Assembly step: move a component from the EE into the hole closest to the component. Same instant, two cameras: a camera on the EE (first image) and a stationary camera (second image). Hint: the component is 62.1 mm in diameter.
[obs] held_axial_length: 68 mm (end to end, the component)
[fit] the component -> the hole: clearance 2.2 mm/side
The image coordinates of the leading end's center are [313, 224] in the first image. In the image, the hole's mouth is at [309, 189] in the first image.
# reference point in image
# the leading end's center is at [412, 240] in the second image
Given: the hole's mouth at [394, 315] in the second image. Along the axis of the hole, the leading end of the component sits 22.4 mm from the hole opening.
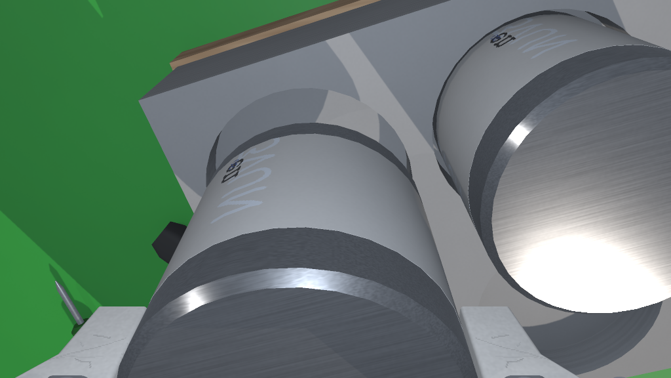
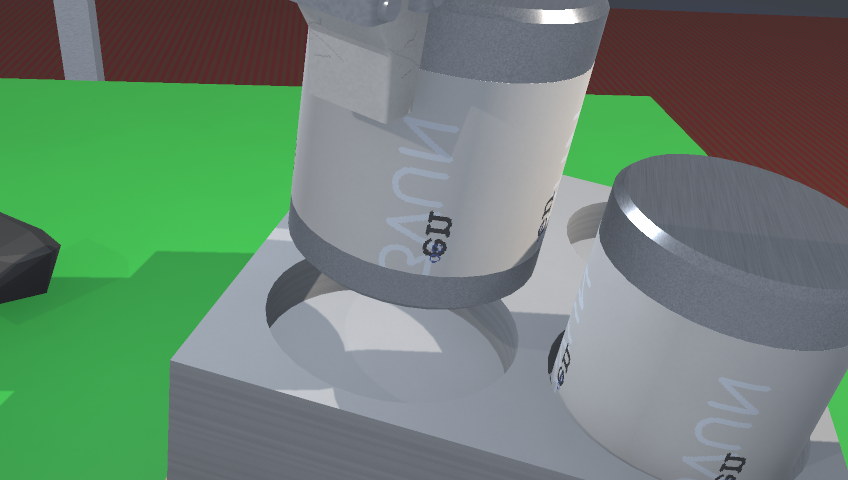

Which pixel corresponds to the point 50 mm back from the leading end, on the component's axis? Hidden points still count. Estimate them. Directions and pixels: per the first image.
[303, 351]

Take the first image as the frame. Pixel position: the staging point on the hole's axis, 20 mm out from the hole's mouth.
[306, 220]

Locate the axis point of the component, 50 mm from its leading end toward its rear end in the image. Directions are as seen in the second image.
[450, 47]

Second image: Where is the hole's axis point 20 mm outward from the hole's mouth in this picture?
[406, 251]

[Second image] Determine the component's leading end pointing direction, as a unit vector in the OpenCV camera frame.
[-0.17, 0.85, 0.51]

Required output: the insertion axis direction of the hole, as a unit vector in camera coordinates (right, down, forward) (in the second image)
[-0.17, 0.85, 0.51]

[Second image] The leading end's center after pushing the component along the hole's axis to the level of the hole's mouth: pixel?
[398, 312]

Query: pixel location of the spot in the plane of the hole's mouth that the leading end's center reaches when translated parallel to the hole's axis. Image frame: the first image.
[315, 189]

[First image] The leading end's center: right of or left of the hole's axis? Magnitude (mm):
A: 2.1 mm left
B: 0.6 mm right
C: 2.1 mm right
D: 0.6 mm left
C

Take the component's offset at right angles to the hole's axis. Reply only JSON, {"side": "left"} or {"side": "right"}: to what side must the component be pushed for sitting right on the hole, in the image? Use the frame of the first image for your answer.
{"side": "left"}
